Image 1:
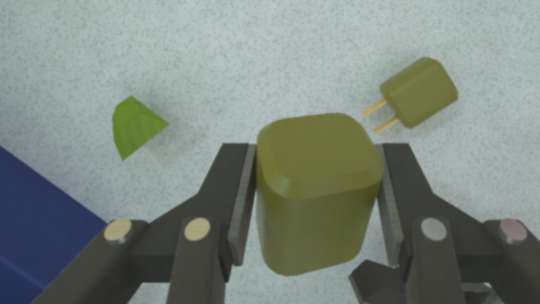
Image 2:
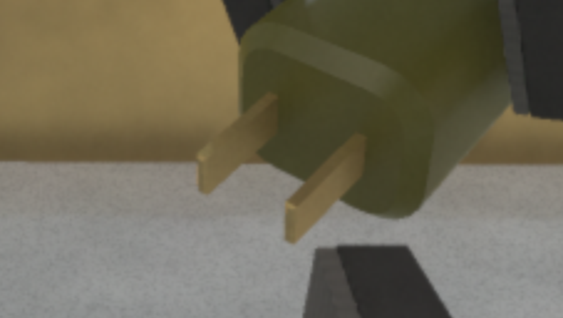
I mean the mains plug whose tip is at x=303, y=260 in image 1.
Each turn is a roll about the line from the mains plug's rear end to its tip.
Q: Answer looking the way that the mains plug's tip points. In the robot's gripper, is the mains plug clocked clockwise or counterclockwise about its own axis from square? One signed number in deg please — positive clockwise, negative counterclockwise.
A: -16.7

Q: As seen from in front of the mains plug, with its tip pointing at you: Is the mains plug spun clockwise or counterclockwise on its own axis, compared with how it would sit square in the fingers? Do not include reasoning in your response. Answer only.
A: Clockwise

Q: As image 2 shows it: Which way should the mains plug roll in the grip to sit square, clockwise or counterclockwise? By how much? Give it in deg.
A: Counterclockwise, 16.7 degrees

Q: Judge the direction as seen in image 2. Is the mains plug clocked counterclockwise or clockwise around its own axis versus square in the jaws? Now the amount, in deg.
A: Clockwise, 16.7 degrees
